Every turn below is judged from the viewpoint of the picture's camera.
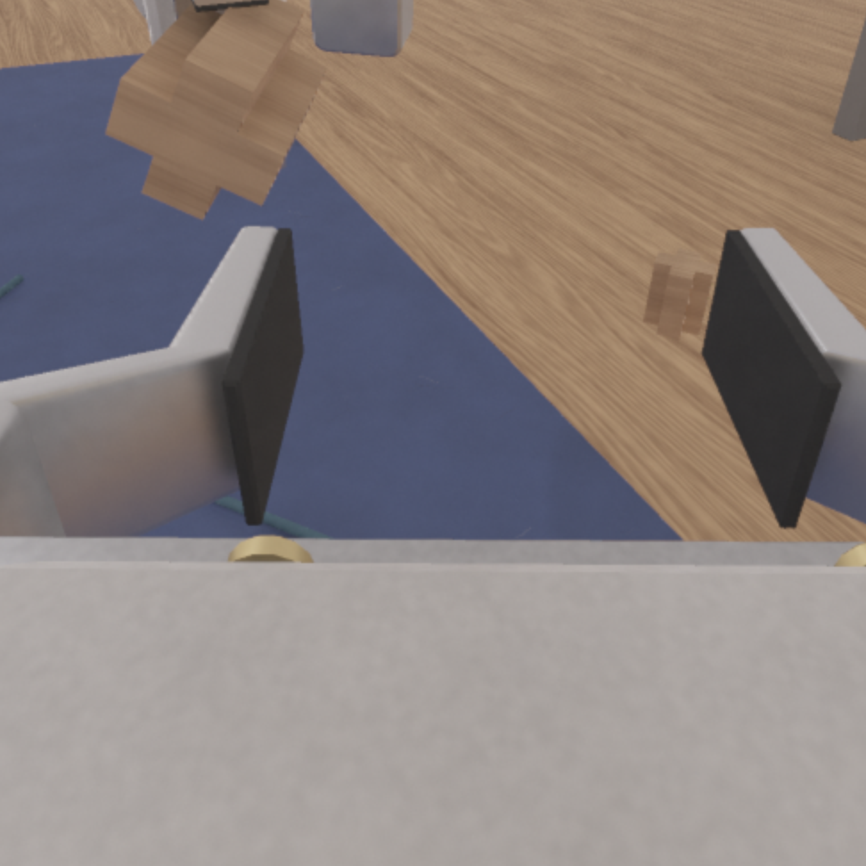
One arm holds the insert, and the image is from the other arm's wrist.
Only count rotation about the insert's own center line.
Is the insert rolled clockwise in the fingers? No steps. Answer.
Yes

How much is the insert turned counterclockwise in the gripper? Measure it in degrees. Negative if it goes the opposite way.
-26
